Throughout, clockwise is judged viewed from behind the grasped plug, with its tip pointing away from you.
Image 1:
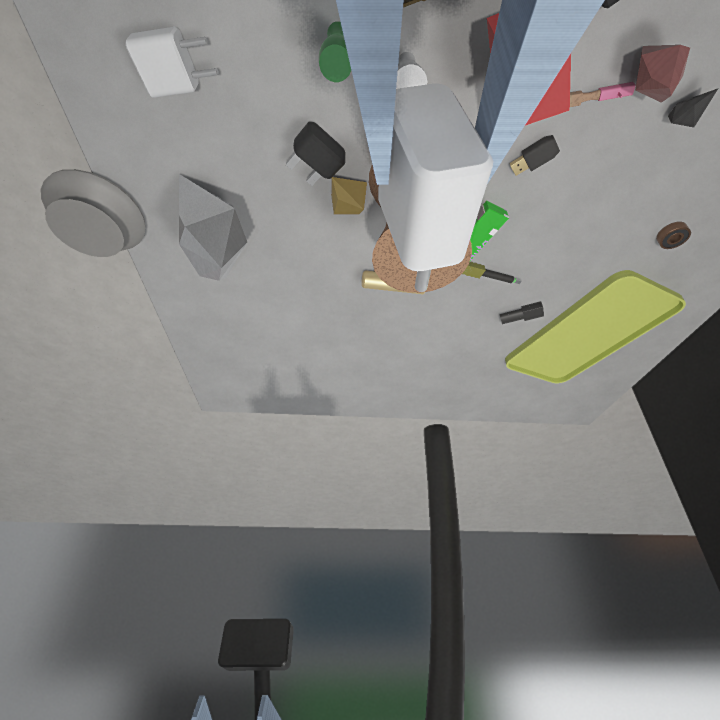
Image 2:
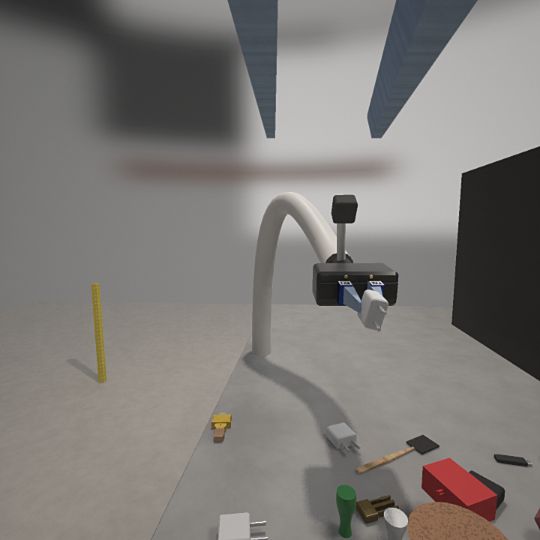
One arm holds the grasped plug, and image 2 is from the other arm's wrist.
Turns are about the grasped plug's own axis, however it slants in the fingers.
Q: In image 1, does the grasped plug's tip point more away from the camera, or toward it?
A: away
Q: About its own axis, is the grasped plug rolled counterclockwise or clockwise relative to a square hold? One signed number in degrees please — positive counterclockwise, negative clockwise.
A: 13
